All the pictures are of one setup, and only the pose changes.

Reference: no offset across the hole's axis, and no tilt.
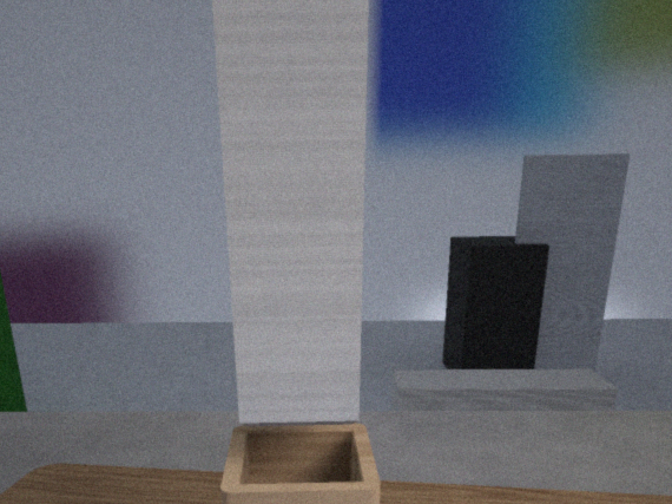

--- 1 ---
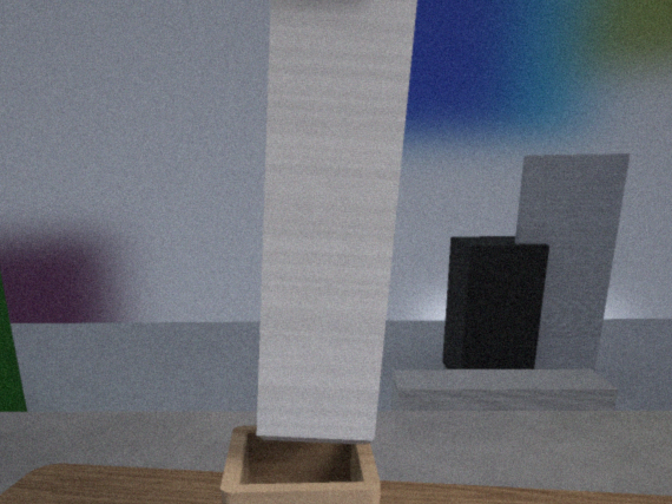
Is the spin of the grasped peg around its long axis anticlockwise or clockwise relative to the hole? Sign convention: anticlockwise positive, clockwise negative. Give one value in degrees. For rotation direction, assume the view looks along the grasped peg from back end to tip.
0
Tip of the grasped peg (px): (313, 425)
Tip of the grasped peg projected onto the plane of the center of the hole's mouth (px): (313, 453)
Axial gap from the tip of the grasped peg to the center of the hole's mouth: 6.0 mm

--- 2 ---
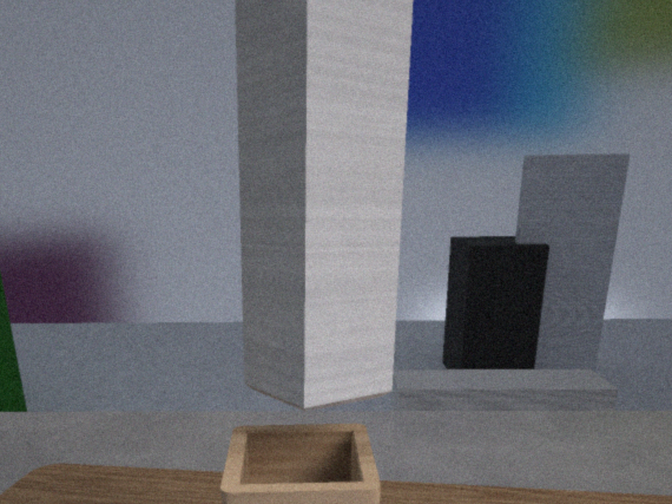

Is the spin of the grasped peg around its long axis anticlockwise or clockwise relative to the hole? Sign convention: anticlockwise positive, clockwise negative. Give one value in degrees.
+35
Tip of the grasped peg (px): (316, 392)
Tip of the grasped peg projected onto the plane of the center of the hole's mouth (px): (317, 442)
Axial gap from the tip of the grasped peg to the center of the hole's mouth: 10.7 mm

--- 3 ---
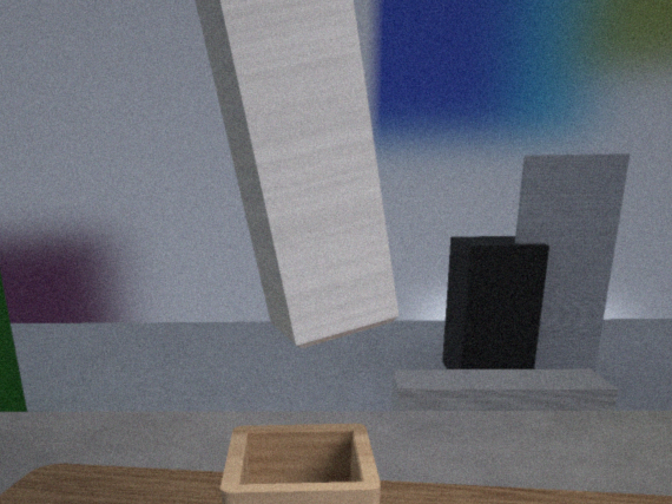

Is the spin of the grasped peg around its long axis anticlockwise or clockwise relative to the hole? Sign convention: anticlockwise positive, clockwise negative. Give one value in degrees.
+15
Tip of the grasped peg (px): (332, 325)
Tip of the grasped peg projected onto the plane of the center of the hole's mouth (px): (331, 423)
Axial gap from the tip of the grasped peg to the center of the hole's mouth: 21.7 mm

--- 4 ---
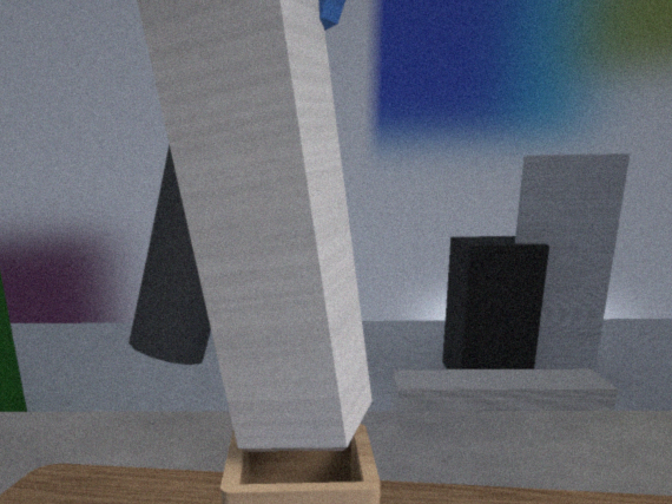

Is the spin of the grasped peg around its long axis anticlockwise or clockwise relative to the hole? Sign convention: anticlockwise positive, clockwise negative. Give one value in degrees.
-19
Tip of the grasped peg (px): (309, 429)
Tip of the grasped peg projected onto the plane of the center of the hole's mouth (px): (309, 453)
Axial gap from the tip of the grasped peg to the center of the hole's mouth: 5.2 mm

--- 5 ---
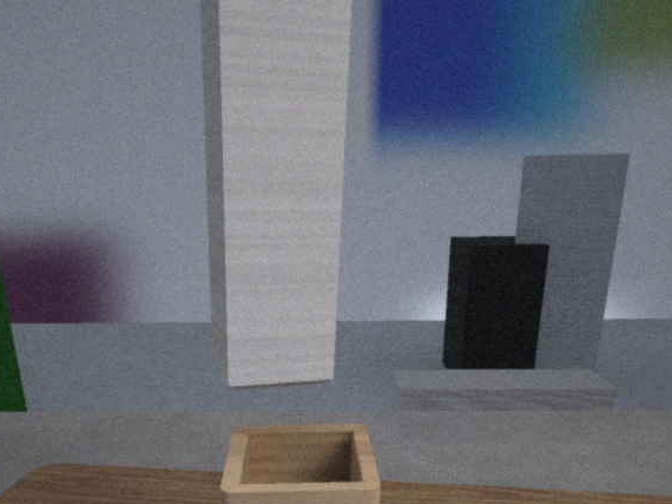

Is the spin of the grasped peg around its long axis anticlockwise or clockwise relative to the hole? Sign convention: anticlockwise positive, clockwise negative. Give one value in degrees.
+15
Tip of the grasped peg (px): (269, 371)
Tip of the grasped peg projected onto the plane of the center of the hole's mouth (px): (272, 426)
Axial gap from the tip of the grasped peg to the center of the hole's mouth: 12.5 mm
